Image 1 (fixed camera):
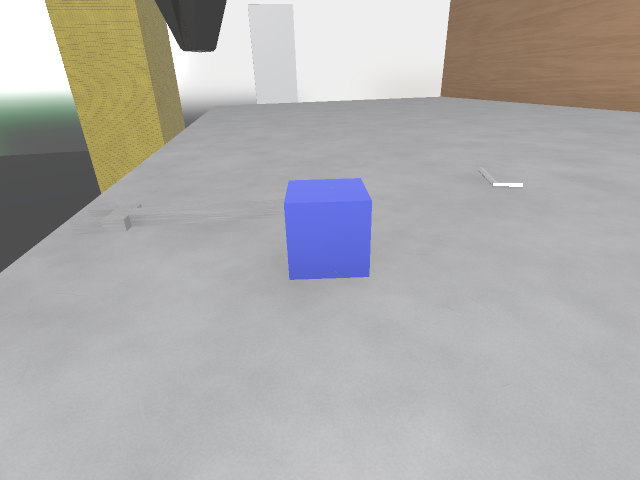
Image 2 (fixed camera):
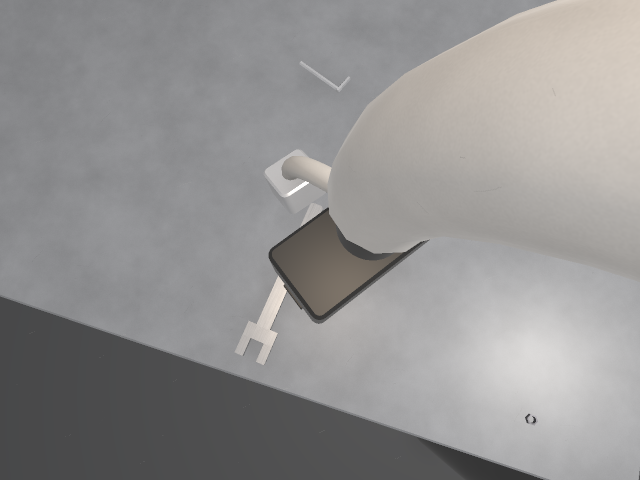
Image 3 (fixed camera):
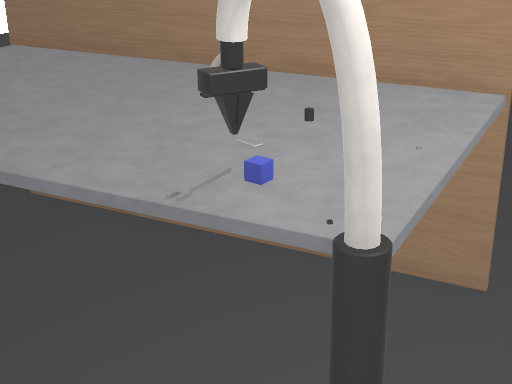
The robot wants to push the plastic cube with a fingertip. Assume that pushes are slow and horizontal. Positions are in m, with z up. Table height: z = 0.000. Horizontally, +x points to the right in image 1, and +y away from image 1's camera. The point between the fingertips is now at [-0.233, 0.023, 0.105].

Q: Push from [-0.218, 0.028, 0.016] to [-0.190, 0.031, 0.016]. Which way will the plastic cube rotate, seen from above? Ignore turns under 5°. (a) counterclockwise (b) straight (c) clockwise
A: c
